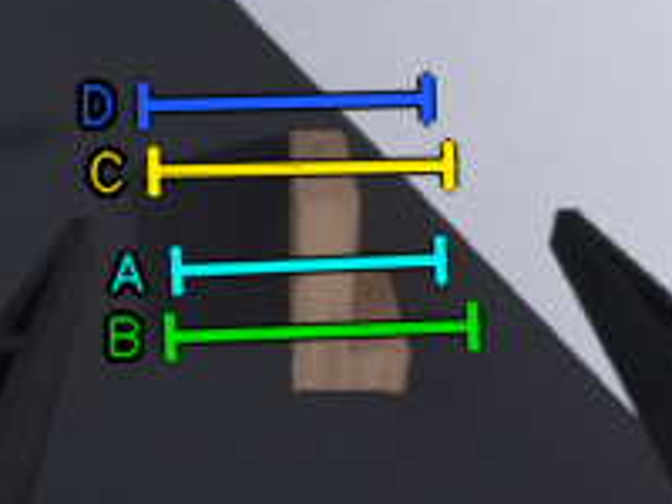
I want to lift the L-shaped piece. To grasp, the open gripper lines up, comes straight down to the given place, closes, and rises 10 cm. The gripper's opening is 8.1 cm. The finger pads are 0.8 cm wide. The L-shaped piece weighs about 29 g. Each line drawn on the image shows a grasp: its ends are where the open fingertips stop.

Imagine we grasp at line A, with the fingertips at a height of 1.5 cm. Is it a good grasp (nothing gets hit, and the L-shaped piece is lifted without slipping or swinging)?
Yes.
